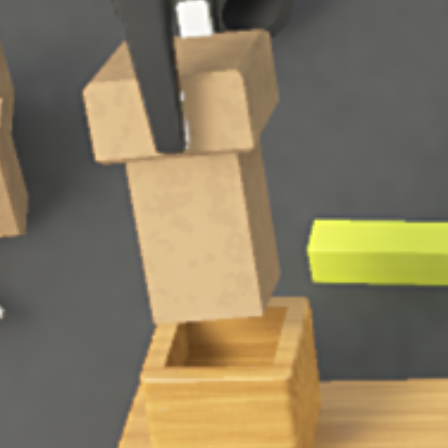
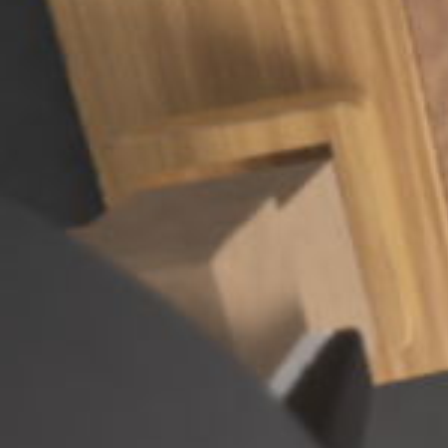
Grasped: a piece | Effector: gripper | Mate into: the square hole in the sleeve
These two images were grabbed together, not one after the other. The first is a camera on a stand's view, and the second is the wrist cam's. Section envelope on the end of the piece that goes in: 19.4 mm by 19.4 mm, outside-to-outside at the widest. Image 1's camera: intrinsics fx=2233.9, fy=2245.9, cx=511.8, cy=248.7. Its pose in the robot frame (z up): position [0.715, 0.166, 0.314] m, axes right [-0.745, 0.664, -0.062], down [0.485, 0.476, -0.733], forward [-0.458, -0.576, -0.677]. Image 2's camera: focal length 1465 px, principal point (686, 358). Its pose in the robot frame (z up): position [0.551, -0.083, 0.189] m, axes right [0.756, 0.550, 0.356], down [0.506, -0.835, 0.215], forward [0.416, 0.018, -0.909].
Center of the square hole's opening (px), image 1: (226, 336)
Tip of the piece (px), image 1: (218, 298)
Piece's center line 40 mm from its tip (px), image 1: (182, 84)
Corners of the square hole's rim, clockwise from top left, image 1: (182, 308), (287, 306), (272, 366), (163, 368)
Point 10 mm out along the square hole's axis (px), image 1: (220, 289)
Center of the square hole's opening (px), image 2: (258, 251)
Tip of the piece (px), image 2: (260, 268)
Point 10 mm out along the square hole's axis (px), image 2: (246, 271)
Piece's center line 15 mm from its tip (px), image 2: (215, 317)
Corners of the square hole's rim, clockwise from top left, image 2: (137, 177), (330, 141), (373, 322), (188, 359)
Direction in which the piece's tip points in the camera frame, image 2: [0.00, -0.36, 0.93]
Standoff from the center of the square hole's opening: 8.9 mm
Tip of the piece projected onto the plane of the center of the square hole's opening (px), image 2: (270, 250)
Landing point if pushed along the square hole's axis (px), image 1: (224, 340)

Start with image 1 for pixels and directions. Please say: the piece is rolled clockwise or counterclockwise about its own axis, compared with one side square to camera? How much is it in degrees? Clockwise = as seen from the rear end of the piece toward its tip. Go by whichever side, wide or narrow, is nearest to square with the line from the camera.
Clockwise, 14°

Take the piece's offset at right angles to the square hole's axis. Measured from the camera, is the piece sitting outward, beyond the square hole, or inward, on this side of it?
Inward

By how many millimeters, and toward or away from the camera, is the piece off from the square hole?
1.2 mm toward the camera.

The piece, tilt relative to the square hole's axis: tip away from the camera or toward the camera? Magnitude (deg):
Toward, 11°

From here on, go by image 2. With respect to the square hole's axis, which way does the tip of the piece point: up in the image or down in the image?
Up

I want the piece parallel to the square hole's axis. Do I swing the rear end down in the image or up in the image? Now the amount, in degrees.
Up, 5°
